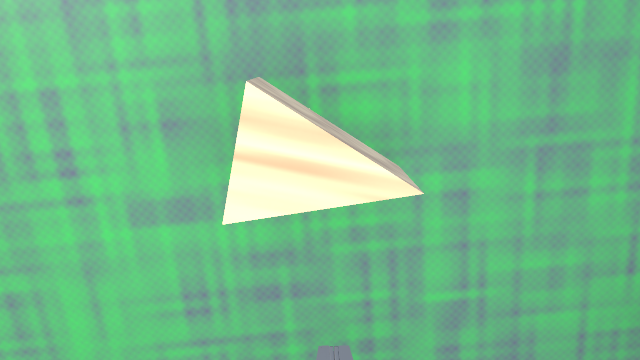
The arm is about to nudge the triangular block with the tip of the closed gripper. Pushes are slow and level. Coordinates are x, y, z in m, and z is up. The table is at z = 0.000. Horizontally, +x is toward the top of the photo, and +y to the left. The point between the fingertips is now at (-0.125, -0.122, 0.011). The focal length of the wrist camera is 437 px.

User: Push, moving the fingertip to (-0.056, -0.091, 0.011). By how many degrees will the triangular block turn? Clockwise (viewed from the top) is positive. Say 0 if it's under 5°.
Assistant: 48

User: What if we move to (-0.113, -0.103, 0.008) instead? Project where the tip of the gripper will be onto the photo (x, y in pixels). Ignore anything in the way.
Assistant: (270, 319)
